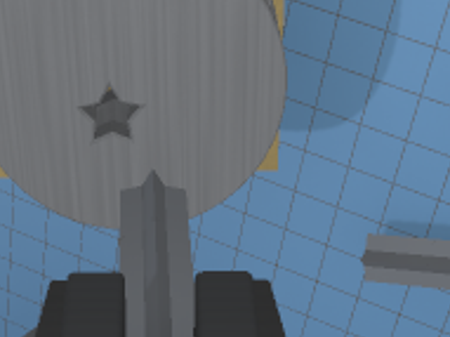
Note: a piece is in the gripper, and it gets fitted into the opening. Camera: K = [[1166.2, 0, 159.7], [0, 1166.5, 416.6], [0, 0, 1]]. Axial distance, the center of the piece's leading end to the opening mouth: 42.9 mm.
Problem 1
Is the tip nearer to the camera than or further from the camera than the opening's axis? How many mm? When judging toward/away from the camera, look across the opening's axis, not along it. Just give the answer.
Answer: nearer, 6.0 mm
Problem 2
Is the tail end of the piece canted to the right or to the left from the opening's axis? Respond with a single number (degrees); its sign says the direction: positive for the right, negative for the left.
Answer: 1
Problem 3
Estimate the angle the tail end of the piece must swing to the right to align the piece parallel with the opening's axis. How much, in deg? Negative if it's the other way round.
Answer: -1
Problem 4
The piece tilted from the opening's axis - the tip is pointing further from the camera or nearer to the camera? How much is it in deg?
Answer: nearer, 1°
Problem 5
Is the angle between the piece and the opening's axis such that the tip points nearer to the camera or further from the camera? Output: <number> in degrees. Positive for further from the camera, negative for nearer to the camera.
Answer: -1
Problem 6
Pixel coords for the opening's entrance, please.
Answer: (111, 117)
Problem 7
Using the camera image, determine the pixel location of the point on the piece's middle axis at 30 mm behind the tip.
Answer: (157, 305)
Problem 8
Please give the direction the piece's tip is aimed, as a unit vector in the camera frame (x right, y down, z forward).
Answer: [-0.02, -0.64, 0.77]
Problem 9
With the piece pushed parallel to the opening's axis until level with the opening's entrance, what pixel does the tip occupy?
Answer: (153, 89)
